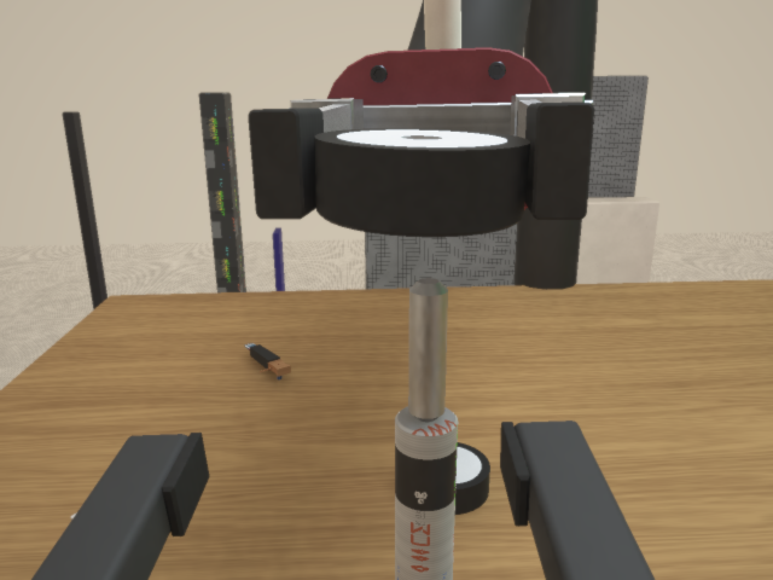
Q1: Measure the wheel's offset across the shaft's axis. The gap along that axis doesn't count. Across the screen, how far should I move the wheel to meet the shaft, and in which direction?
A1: 2.1 mm to the right
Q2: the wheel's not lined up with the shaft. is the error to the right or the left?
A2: to the left
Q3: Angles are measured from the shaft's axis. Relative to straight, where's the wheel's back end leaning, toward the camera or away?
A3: It's leaning toward the camera.
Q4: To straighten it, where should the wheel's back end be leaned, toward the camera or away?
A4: It should be leaned away from the camera.
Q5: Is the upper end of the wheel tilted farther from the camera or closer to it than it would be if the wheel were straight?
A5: closer
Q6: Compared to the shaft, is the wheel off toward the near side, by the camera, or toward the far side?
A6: Toward the far side, 5.9 mm.
